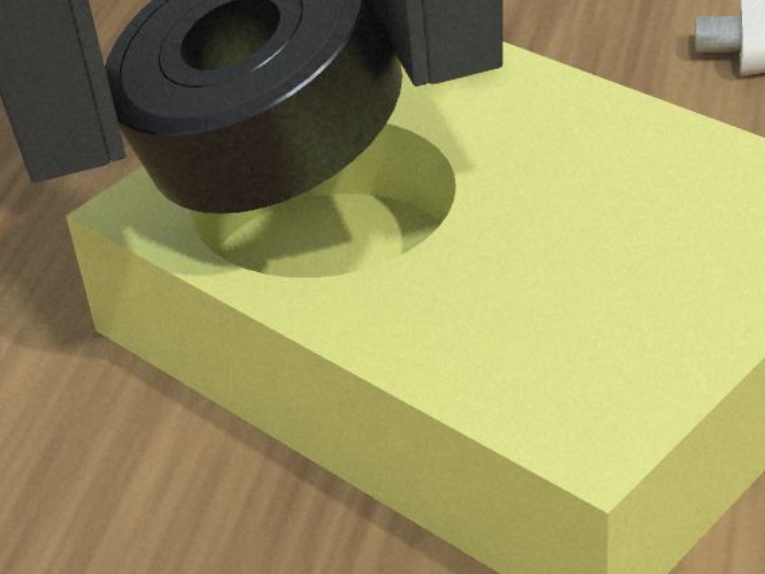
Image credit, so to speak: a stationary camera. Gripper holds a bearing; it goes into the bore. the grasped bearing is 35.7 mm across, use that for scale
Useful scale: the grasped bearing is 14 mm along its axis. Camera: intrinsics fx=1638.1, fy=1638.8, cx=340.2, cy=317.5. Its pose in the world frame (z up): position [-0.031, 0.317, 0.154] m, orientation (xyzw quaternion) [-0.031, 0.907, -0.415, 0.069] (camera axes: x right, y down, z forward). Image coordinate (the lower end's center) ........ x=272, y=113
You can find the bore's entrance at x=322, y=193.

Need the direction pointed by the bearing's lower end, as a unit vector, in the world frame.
[-0.25, -0.13, -0.96]
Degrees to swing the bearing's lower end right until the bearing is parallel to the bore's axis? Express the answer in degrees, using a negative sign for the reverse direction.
-16
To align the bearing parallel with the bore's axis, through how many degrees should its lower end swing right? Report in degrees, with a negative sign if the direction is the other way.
-16
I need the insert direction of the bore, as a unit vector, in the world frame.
[0.00, 0.00, -1.00]
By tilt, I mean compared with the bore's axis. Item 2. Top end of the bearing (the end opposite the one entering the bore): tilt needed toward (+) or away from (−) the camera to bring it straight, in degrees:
-4°
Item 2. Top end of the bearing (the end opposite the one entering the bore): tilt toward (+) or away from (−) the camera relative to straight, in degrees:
4°
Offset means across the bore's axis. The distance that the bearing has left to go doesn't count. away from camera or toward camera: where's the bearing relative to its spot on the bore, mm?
toward camera, 3 mm
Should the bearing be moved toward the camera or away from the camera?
away from the camera
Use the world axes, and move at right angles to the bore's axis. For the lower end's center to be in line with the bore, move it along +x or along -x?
-x
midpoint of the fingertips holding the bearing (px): x=252, y=79
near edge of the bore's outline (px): x=335, y=275
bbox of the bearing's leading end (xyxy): [148, 22, 402, 213]
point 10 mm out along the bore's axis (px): x=314, y=132
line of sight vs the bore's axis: 54 degrees
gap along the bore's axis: 16 mm
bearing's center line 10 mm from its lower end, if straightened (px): x=262, y=46
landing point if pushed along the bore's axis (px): x=287, y=212
